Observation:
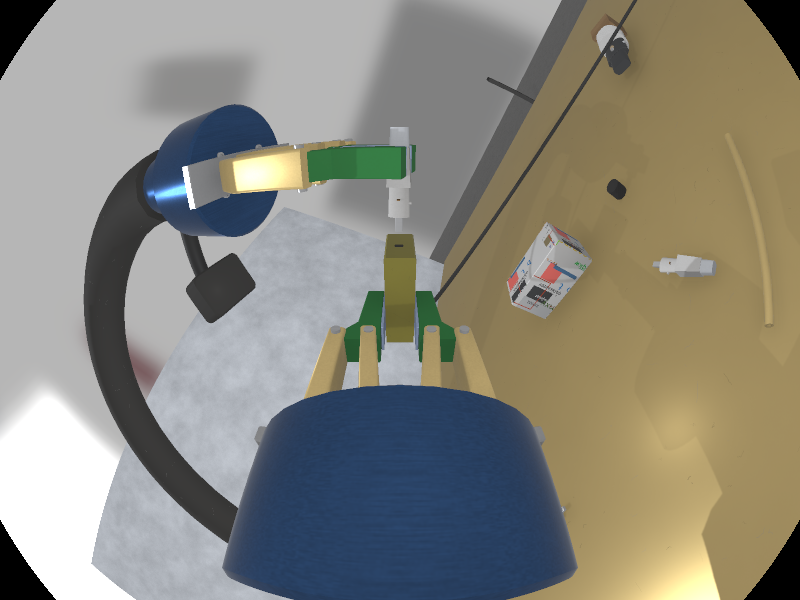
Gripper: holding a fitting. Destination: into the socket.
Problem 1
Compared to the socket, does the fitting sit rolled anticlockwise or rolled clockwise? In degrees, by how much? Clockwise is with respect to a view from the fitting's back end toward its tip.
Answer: Can't tell exactly from this view: somewhere between 49° clockwise and 11° anticlockwise. A closer look or another angle would help.

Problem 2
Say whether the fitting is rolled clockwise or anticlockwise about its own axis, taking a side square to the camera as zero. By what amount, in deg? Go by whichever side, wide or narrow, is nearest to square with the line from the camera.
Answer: Unclear from this view: somewhere between 57° clockwise and 3° anticlockwise. A closer look or another angle would help.

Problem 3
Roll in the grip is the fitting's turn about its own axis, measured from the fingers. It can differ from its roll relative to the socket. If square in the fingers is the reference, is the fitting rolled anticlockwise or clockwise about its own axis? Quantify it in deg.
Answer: Can't tell exactly from this view: somewhere between 14° clockwise and 46° anticlockwise. A closer look or another angle would help.
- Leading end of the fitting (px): (398, 231)
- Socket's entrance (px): (398, 245)
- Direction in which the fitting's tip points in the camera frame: [-0.01, 0.83, 0.55]

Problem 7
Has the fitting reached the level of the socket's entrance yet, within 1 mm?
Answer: No
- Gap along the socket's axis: 8.0 mm
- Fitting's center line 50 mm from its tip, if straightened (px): (398, 131)
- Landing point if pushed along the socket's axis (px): (398, 245)
